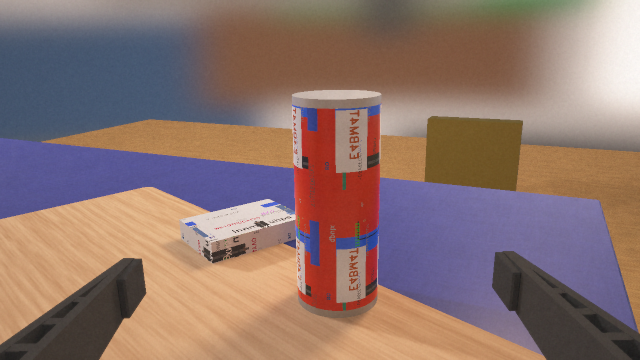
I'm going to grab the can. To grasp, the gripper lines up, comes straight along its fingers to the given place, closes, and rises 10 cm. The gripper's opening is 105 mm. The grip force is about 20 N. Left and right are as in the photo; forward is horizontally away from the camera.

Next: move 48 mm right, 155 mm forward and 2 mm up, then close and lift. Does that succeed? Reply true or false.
false

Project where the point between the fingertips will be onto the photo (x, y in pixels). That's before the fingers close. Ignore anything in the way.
(399, 150)

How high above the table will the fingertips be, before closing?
100 mm

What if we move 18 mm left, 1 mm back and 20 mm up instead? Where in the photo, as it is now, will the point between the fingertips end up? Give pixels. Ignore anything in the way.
(255, 212)

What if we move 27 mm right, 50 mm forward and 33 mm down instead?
(384, 288)

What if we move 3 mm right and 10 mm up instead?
(330, 241)

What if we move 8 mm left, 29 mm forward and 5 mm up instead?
(296, 224)

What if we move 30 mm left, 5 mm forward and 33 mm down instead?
(230, 356)

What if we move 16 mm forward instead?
(319, 250)
